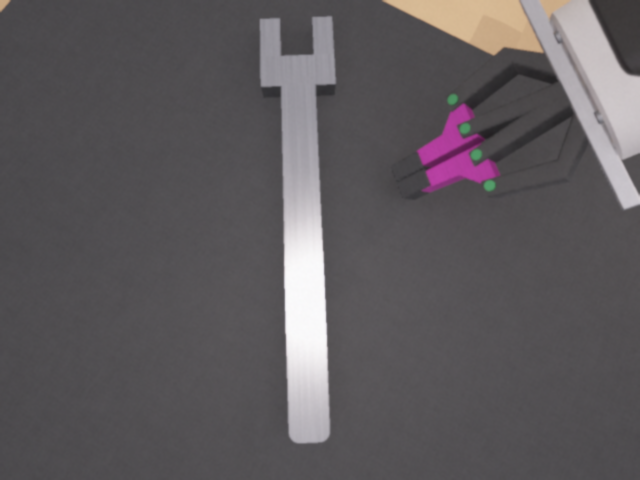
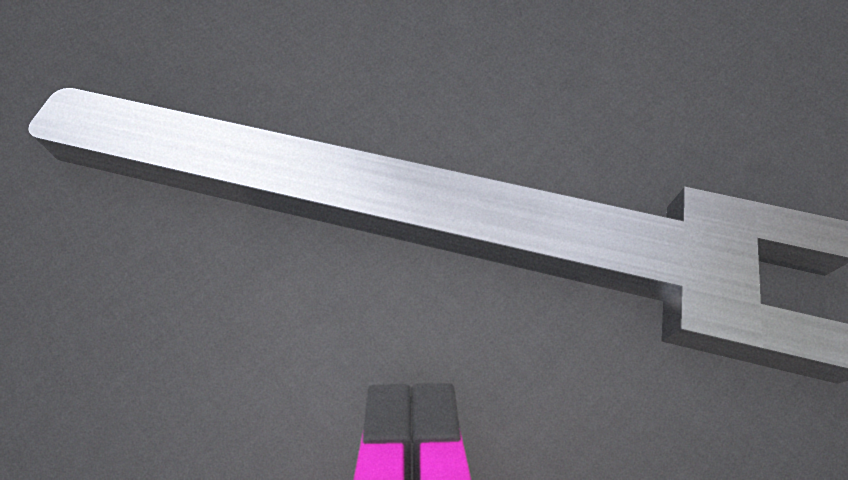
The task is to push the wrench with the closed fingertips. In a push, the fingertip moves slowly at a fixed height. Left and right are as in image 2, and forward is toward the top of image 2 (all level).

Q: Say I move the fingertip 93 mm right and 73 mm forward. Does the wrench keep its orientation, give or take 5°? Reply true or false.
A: false

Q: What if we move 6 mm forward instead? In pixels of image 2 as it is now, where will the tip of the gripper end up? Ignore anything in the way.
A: (411, 383)
